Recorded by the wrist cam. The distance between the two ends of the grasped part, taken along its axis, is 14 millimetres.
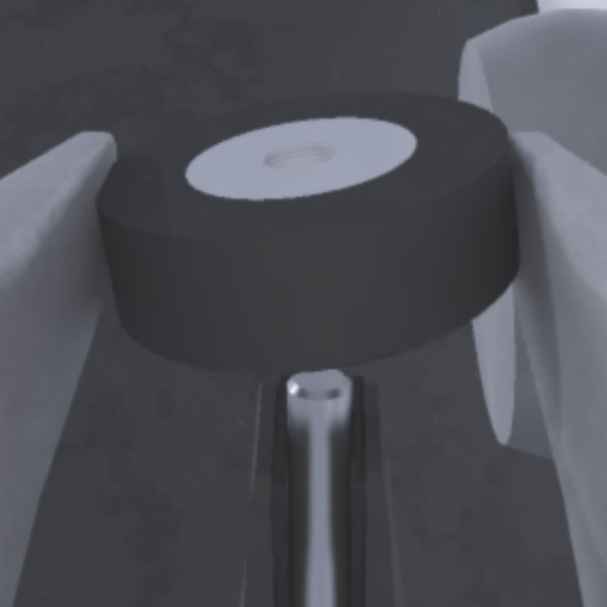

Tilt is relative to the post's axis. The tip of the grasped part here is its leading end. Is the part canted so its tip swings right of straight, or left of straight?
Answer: Right

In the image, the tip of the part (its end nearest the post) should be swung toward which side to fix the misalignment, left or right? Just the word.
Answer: left

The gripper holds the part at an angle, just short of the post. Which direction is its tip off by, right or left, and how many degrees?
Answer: Right, 8 degrees

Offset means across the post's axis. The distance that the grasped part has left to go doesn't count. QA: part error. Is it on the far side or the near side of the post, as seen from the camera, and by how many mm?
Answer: Near side, 3.0 mm
